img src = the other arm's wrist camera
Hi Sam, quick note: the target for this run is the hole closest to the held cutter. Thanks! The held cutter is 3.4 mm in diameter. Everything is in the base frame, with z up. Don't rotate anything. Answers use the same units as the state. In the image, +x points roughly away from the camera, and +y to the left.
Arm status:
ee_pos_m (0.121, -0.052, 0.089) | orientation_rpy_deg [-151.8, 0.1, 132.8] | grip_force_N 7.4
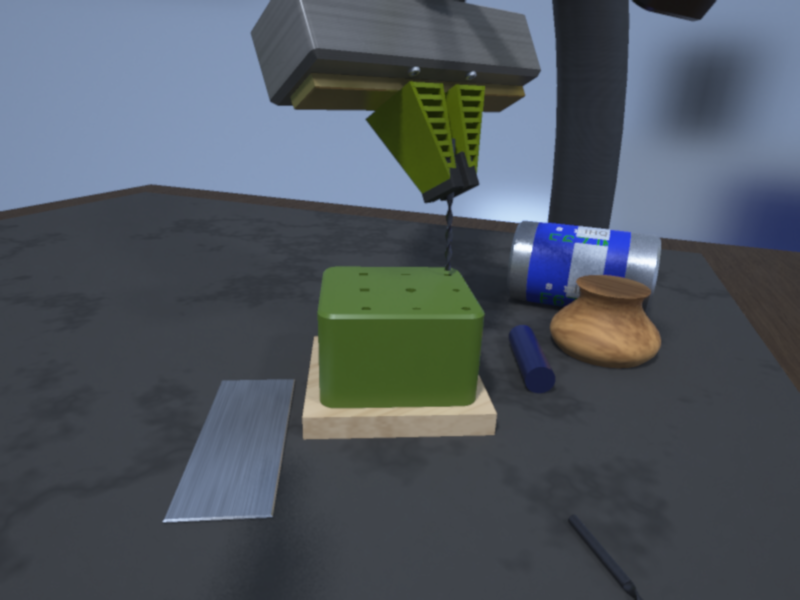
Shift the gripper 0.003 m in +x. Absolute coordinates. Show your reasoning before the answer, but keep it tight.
Now at (0.121, -0.052, 0.089)
Move by (0.003, 0.000, 0.000)
x: 0.121 + 0.003 = 0.124
y: -0.052 + 0.000 = -0.052
z: 0.089 + 0.000 = 0.089
=> (0.124, -0.052, 0.089)
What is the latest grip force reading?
7.4 N
